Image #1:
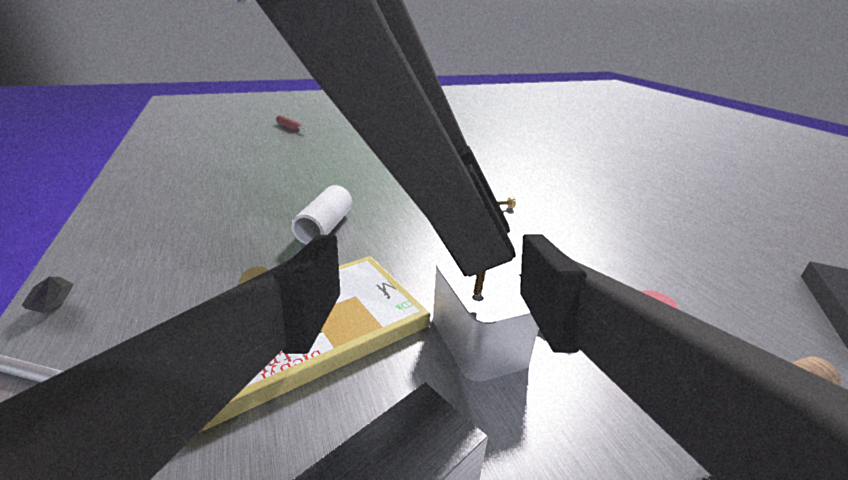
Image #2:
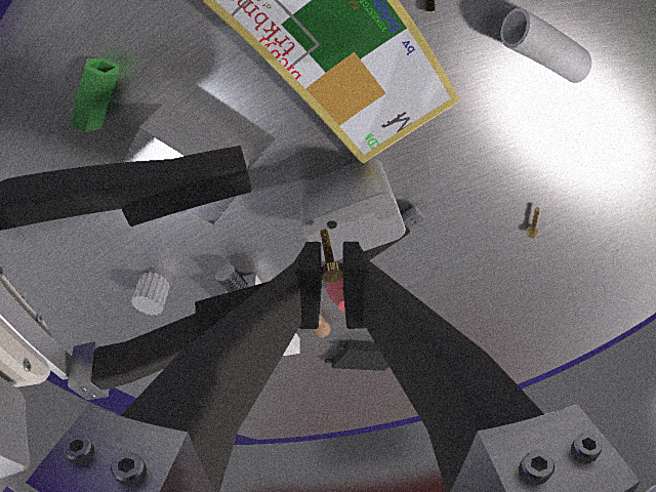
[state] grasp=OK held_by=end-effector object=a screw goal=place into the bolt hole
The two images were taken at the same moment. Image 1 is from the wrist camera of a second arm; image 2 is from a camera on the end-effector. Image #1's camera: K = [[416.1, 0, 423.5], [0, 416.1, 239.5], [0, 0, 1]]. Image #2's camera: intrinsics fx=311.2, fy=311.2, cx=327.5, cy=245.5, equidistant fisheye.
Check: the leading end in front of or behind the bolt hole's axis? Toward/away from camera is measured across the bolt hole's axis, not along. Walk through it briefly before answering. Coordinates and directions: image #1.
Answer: Image #1: leading end at (477, 293), bolt hole at (477, 297)
Image #2: leading end at (324, 231), bolt hole at (331, 224)
Let g be the gap along the axis, d the offset away from image #1's camera, and s the offset to the right in image #1
s ≈ -0.5 mm
In image #1 it looks 1.7 mm out along the axis: 0.79 g + 0.61 d = 1.7
In image #2 it looks -3.9 mm across the axis (right is positive): 0.97 d - 0.23 s = -3.9
Solving: g = 5.3 mm, d = -4.1 mm
Answer: In front

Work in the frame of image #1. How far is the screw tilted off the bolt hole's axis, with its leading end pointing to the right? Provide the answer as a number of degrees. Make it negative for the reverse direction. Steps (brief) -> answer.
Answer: Leading end at (477, 293)
10 mm back along its center line: (481, 272)
If it were straight, that would be at (480, 273)
The difference has a component of 1.3 px to the right
At about 2.57 px/mm, that's 1.3 / 2.57 = 0.5 mm
Its tail end leans asin(0.5 / 10) = 3° that way, so its leading end points to the left
Answer: -3
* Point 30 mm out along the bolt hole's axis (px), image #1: (486, 235)
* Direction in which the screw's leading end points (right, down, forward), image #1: [-0.11, 0.89, 0.44]
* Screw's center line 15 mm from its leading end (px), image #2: (328, 255)
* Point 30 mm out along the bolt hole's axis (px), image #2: (336, 272)
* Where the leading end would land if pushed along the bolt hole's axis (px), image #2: (323, 223)
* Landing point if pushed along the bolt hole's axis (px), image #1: (475, 303)

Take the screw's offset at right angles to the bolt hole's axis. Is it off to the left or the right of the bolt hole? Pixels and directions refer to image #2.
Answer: left
